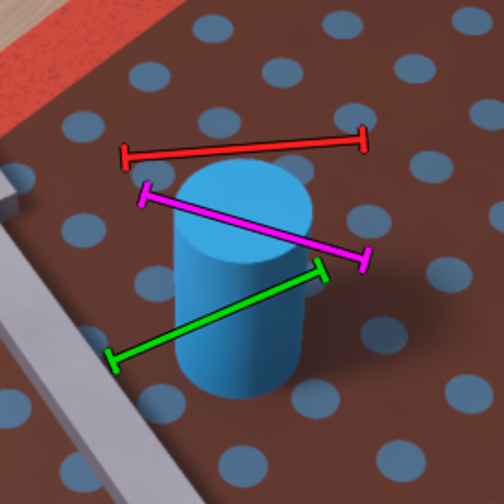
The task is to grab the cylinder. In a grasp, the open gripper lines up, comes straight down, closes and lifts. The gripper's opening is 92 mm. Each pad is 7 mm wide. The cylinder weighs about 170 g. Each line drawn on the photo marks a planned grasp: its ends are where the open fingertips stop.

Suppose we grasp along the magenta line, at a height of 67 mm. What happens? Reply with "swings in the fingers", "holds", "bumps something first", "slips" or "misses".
holds
